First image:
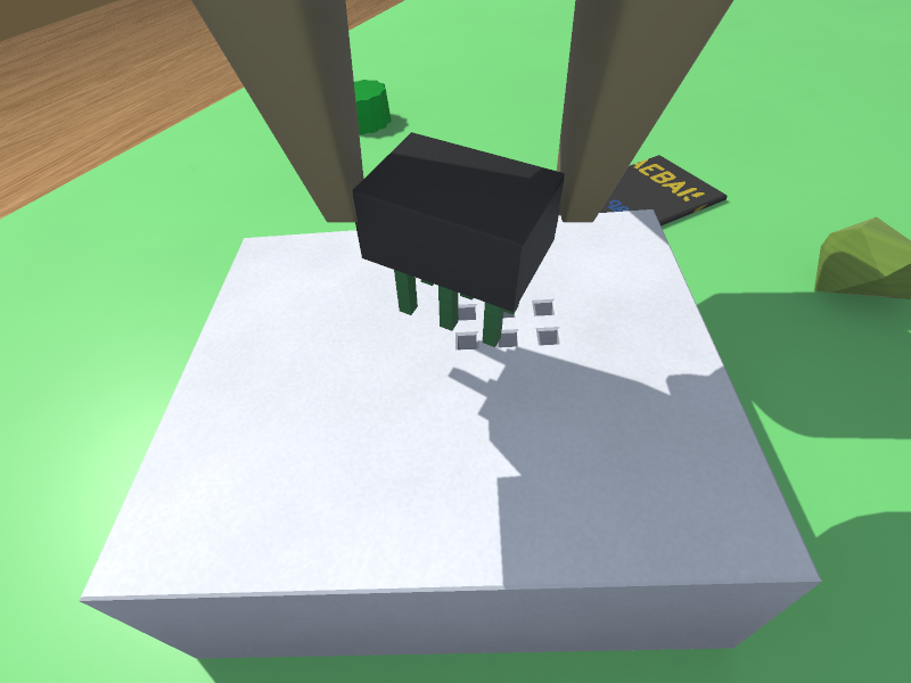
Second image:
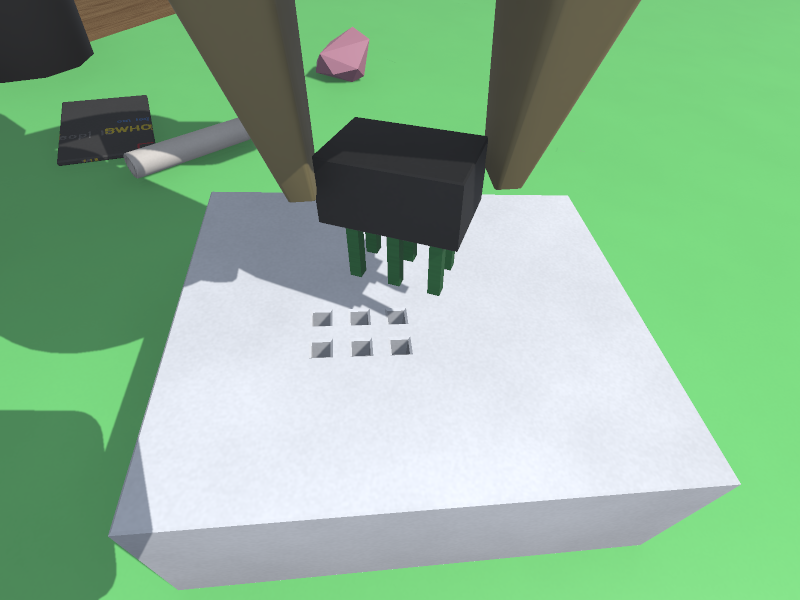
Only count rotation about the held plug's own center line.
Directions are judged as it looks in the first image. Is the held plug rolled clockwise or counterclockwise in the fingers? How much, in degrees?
clockwise, 26 degrees
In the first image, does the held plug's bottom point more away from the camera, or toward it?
away
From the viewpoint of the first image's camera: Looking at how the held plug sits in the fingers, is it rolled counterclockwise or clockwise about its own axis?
clockwise
